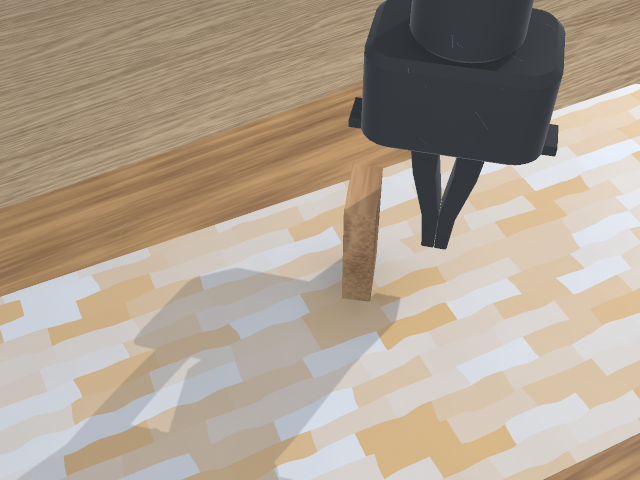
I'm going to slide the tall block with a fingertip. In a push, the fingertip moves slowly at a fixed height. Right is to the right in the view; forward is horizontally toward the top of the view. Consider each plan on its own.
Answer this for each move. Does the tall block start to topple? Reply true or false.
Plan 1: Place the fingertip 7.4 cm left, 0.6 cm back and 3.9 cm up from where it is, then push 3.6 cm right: true
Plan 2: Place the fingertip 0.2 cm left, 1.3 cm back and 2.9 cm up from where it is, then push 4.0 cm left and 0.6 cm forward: true
